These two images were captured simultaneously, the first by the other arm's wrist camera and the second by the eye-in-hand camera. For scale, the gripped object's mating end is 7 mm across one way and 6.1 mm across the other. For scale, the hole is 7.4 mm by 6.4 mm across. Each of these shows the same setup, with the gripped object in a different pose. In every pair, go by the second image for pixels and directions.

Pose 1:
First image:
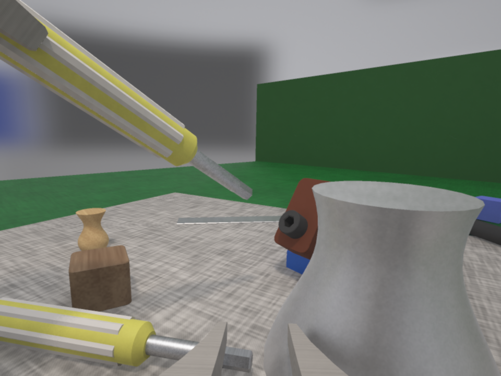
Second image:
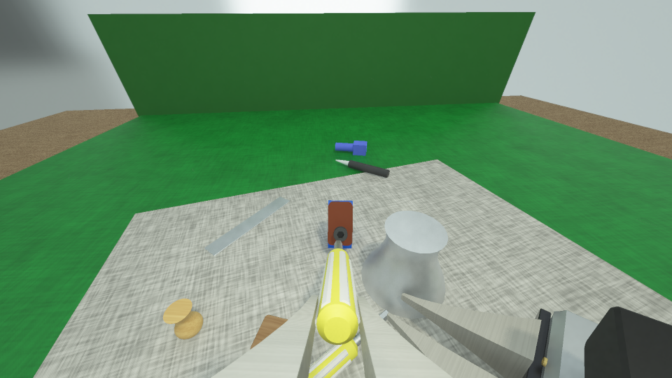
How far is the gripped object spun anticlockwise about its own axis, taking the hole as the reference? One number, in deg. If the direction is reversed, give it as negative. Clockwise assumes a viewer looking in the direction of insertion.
0
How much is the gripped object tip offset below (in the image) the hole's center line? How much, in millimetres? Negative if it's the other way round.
-0.1
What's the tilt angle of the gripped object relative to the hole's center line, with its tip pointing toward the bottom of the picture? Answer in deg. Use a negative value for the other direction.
0
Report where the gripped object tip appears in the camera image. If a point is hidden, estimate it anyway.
(338, 243)
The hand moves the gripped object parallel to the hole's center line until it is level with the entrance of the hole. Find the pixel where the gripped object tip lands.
(338, 234)

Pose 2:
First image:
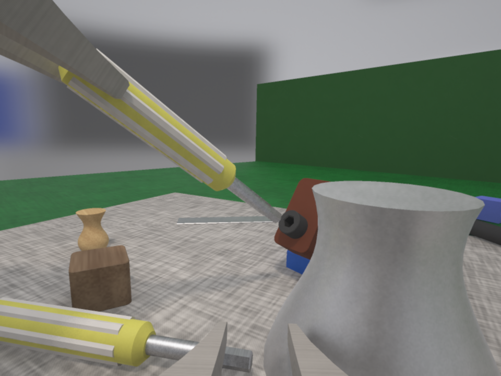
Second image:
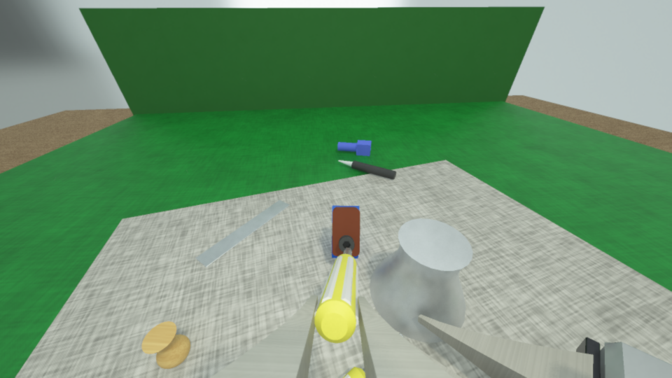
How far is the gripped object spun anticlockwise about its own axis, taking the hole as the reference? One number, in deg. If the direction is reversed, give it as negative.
-9
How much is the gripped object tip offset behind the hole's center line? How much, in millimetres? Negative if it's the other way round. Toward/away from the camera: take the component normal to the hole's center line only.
2.5
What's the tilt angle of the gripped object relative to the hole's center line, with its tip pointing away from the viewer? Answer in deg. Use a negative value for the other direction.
4
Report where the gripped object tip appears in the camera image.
(348, 251)
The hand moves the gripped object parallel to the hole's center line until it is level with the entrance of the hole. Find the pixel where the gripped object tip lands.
(347, 247)

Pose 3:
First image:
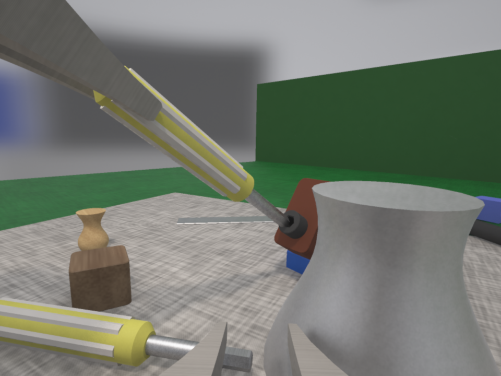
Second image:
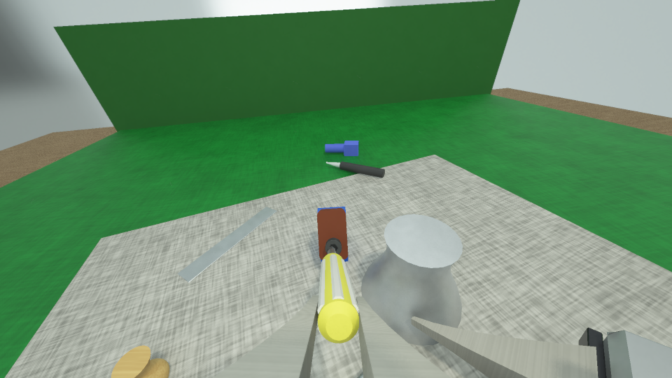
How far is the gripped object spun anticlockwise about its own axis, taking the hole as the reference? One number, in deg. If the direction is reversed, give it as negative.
19
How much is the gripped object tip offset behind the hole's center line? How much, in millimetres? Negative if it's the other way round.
1.6
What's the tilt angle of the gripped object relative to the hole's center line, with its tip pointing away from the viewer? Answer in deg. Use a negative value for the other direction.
3
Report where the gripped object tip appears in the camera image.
(331, 250)
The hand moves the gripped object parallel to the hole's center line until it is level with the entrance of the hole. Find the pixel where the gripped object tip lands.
(331, 249)

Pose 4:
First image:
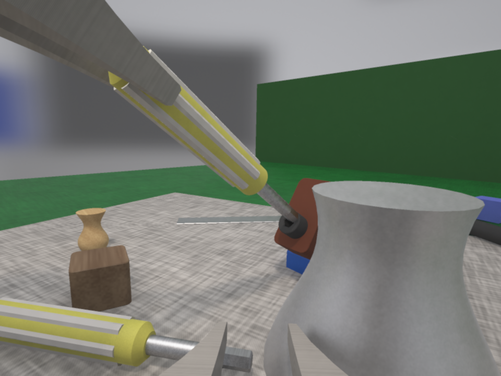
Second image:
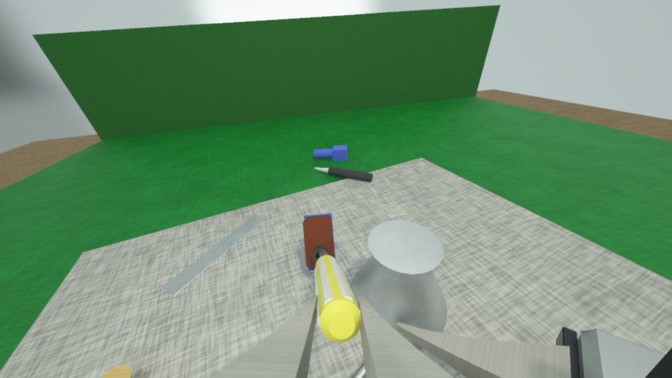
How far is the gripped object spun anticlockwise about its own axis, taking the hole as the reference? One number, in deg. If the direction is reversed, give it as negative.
-7
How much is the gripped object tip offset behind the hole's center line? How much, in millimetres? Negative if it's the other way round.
-3.6
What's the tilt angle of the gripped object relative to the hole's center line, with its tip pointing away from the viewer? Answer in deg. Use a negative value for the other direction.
4
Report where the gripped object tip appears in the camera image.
(323, 252)
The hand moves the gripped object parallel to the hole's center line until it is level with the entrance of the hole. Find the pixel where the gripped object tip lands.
(323, 252)
